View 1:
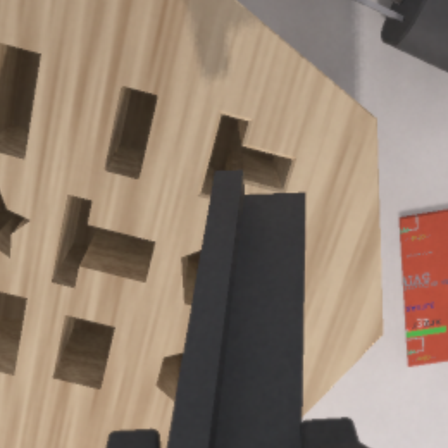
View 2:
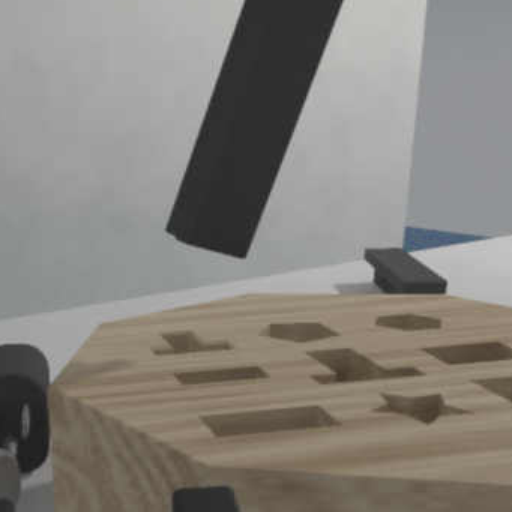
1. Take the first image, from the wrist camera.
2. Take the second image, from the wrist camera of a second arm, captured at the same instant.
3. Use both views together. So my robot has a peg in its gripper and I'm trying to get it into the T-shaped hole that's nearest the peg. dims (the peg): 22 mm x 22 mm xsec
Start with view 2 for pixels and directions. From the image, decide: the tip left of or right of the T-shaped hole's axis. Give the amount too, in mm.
2.7 mm right

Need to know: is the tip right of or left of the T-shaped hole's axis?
right

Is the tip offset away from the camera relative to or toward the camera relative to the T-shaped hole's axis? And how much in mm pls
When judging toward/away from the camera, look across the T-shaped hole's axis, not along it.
3.9 mm away

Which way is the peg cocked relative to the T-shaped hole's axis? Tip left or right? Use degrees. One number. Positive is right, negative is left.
-19

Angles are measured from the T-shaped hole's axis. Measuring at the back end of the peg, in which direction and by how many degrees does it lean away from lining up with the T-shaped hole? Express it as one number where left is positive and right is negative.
-19°

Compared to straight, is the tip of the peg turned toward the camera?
Yes

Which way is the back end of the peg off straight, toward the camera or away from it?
Away from the camera, by 5°.

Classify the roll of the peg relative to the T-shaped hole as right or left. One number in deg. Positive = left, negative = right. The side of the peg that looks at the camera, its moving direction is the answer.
-19

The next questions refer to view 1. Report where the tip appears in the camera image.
(261, 206)

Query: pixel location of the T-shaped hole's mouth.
(249, 165)

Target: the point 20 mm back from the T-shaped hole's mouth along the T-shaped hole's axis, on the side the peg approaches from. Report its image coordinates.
(253, 181)

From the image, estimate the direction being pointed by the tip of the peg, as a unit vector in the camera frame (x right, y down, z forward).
[0.13, -0.71, 0.69]

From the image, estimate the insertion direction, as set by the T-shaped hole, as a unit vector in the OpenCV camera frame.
[0.05, -0.44, 0.89]

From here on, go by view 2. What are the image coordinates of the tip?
(195, 243)

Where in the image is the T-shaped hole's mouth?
(184, 341)

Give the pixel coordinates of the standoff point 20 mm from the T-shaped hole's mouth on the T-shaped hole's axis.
(185, 276)

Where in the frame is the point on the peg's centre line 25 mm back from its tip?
(225, 159)

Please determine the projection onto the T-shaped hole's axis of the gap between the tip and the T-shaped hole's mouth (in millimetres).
29.0

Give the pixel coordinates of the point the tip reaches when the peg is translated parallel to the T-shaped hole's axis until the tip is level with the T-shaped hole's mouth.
(193, 337)

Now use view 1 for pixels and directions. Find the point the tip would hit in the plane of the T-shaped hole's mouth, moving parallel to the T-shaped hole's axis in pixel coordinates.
(255, 180)

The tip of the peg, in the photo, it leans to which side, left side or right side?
right

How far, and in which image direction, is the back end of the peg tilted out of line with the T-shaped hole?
5° to the left

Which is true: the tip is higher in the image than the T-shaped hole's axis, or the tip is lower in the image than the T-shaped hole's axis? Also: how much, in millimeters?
4.3 mm lower

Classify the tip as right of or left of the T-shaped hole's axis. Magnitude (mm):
2.0 mm right
